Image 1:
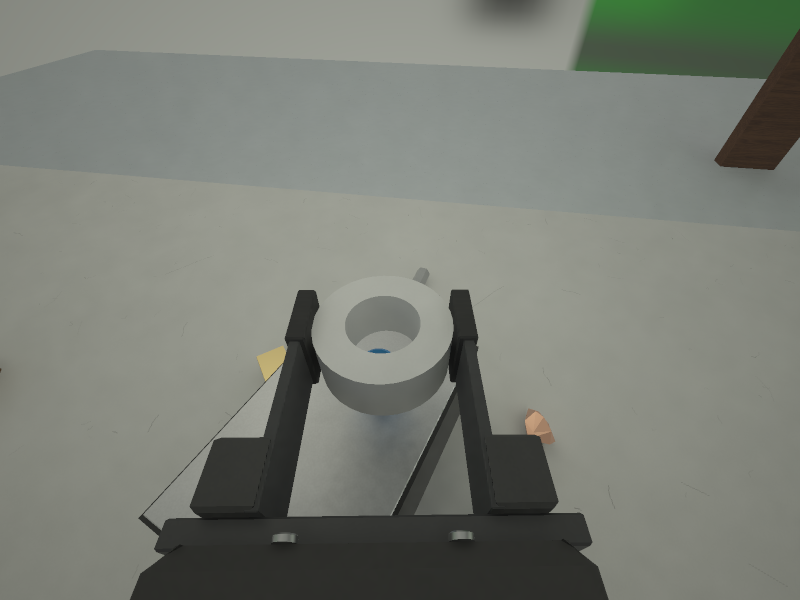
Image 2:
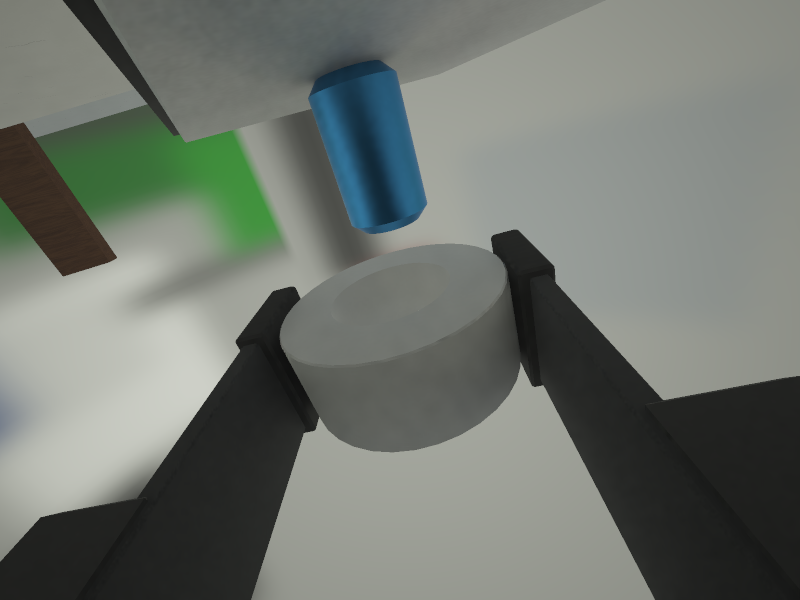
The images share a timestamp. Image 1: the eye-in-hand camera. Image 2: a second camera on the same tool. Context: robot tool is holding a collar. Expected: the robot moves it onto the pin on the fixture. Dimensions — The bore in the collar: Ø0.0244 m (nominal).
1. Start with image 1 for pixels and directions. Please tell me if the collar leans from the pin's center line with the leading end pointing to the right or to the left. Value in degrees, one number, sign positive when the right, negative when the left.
1
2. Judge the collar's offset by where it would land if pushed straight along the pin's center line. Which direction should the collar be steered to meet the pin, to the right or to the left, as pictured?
It should be steered to the left.
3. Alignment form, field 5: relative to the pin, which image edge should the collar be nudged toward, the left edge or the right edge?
Left edge
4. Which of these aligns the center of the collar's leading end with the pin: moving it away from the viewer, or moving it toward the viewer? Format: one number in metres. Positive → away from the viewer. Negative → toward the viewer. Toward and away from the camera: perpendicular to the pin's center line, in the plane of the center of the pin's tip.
0.0064
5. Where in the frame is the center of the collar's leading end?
(385, 356)
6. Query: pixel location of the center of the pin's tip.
(377, 360)
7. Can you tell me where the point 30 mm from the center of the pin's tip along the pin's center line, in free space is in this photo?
(373, 309)
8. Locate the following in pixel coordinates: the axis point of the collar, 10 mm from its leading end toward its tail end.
(384, 339)
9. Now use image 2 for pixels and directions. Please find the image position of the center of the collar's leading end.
(389, 290)
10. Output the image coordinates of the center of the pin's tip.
(391, 222)
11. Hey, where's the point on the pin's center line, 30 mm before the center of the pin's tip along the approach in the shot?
(427, 344)
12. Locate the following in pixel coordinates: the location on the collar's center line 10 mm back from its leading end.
(403, 331)
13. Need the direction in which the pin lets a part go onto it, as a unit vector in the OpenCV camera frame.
[-0.26, -0.85, -0.45]
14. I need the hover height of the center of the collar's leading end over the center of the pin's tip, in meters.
0.0113 m
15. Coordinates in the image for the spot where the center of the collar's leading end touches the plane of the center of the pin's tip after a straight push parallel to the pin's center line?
(372, 236)
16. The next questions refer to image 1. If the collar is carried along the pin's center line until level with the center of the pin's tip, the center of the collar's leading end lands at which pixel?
(386, 374)
